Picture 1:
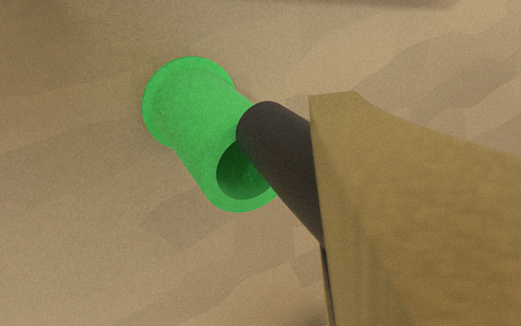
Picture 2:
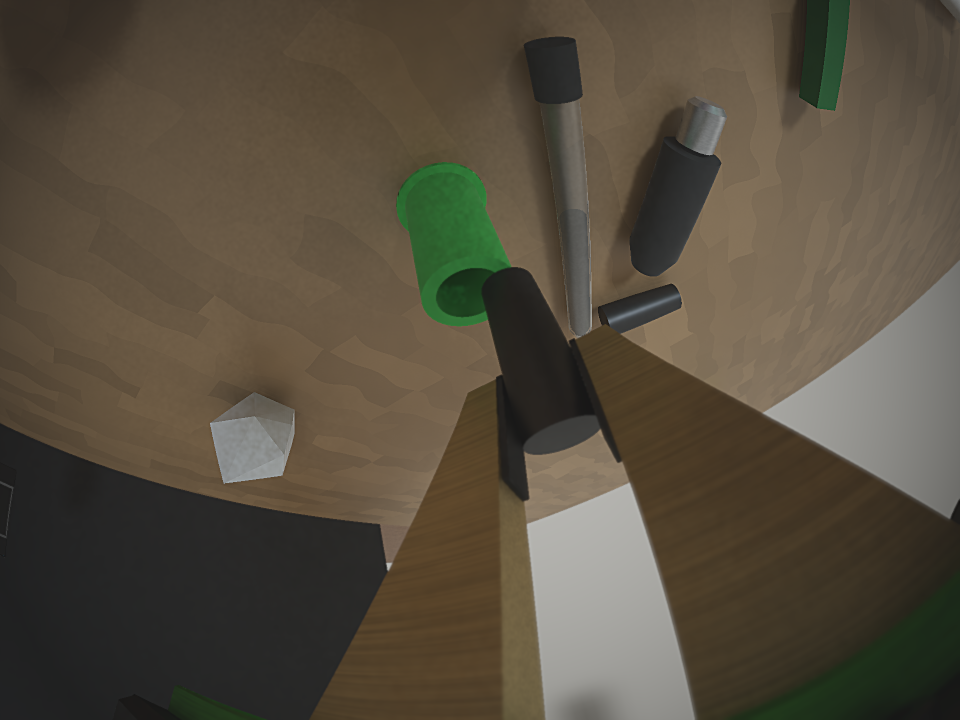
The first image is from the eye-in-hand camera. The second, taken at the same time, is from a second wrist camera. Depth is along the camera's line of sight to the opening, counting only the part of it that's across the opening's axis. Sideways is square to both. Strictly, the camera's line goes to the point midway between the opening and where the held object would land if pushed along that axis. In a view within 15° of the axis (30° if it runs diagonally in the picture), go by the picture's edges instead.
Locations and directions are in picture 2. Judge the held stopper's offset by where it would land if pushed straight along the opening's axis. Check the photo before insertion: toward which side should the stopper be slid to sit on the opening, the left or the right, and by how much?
The left, 6.8 mm
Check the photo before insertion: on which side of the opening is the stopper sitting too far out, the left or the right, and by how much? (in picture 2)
The right, 6.8 mm
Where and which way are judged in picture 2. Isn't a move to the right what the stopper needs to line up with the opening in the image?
No
